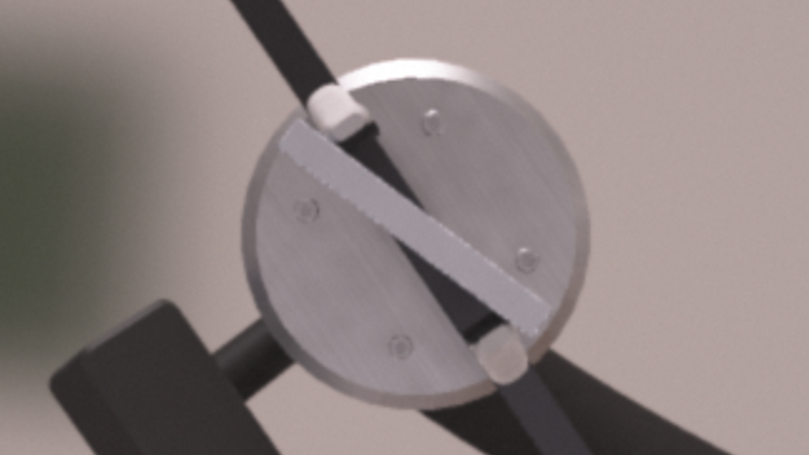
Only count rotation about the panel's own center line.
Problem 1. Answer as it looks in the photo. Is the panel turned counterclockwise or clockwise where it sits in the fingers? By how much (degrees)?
19 degrees counterclockwise
